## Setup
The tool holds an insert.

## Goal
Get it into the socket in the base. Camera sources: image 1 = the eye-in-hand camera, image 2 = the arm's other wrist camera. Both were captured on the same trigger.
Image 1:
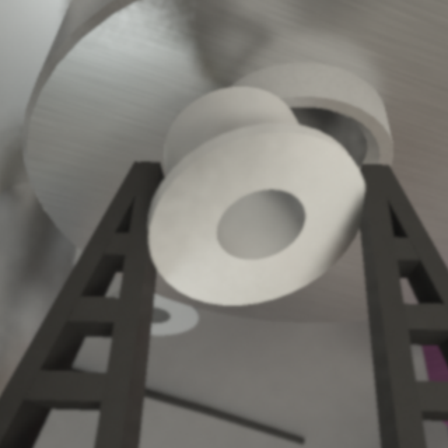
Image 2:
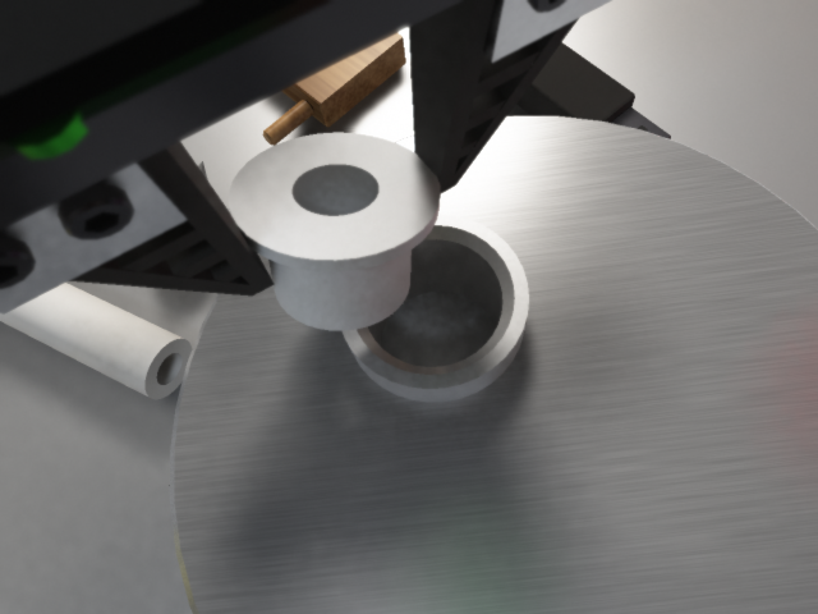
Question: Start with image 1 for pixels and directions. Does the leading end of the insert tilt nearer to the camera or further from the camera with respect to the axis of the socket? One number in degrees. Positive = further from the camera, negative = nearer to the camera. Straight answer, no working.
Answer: 14
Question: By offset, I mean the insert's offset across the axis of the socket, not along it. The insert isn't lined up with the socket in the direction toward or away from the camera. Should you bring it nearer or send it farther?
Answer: Farther
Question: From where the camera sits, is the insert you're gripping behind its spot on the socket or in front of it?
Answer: In front
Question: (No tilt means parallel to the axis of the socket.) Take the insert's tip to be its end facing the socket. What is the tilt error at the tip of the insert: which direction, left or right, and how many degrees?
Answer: Left, 16°
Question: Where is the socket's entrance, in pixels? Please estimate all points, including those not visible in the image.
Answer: (300, 160)
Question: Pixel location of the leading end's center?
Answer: (232, 146)
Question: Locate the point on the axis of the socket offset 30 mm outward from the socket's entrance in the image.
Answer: (312, 347)
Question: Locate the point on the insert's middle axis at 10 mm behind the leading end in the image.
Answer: (248, 188)
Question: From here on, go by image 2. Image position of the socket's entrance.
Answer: (431, 295)
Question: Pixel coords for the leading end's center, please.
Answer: (342, 279)
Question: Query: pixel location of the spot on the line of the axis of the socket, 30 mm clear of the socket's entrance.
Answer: (415, 186)
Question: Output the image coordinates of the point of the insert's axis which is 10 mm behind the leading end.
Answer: (339, 230)
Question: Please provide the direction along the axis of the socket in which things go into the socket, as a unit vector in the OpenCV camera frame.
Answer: [0.10, 0.40, 0.91]
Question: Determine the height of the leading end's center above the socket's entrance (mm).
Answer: 3.8
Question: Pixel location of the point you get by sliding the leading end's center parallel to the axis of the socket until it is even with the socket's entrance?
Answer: (347, 290)
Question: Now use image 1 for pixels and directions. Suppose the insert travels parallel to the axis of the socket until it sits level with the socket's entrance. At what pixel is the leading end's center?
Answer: (233, 127)
